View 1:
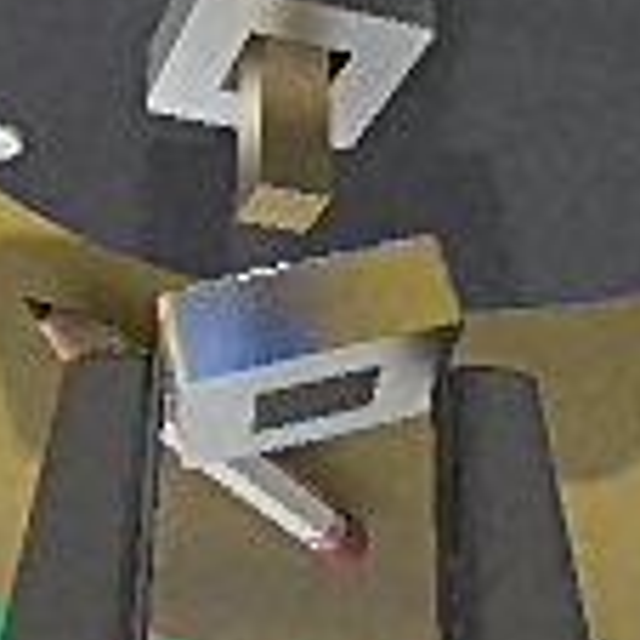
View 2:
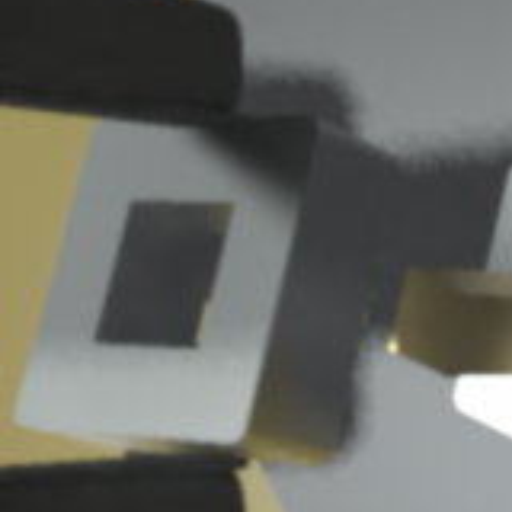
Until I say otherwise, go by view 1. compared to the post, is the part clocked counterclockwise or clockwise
counterclockwise
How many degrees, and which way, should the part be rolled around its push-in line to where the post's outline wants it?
17° clockwise.
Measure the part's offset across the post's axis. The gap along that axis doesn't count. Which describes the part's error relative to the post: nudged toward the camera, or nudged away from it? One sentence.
It's nudged toward the camera.
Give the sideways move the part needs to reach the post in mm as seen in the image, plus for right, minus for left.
-1 mm
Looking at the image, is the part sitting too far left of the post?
No
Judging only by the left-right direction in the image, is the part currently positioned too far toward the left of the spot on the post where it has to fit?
No
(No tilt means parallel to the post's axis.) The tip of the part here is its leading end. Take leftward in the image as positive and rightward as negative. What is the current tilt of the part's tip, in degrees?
15°
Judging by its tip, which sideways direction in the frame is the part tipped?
Left
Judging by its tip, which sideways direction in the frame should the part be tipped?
Right
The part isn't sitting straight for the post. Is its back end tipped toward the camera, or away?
Away
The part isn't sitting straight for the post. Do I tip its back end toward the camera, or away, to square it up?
Toward
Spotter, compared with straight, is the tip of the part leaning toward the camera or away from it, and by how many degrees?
Toward the camera, 4°
